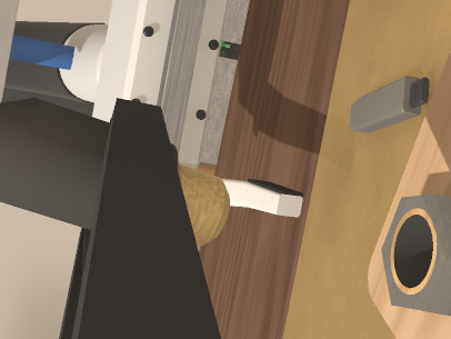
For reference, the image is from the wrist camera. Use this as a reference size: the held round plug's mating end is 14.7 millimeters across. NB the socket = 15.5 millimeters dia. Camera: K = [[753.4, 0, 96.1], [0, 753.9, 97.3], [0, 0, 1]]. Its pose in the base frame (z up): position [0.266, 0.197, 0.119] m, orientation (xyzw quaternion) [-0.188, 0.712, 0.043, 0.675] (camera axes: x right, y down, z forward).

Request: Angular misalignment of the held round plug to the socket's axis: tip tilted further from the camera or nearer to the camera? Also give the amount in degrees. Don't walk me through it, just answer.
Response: 6.0° further
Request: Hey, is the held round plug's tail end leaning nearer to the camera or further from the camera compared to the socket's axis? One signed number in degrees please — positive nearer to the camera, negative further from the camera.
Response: +6.0
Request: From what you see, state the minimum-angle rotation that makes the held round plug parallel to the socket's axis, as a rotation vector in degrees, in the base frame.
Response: [-9, 2, 0]
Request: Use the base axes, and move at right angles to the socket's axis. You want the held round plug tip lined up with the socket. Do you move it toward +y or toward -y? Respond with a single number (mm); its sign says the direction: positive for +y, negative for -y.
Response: 0.0
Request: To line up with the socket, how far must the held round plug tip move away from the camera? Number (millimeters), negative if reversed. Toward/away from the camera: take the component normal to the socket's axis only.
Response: 0.0
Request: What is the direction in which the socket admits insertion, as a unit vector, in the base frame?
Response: [0.00, 0.00, -1.00]
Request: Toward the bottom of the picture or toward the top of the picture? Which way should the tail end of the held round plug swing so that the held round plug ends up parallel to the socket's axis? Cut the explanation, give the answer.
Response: down
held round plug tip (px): (218, 214)
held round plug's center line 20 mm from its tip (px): (128, 185)
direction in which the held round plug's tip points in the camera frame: [0.93, 0.32, 0.17]
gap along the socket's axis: 42.6 mm
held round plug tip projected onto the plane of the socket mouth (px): (412, 250)
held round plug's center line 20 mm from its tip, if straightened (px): (123, 196)
